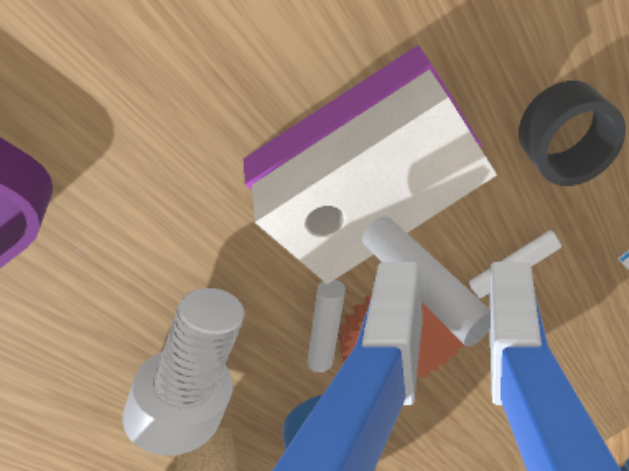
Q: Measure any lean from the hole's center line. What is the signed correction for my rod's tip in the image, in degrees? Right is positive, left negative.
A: 22°
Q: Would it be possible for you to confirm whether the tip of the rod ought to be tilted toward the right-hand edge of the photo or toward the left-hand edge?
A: It ought to be tilted toward the right-hand edge.
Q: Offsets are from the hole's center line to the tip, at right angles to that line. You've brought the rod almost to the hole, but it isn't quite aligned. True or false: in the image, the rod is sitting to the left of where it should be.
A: False
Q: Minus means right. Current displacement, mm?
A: -12.4 mm
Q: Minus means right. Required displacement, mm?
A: 12.4 mm
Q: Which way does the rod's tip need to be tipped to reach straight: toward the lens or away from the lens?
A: Away from the lens, by 8°.
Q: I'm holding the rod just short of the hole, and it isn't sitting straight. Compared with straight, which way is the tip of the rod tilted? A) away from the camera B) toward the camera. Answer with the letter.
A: B
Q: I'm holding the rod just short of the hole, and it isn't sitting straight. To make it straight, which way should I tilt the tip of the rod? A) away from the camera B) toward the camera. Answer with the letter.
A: A
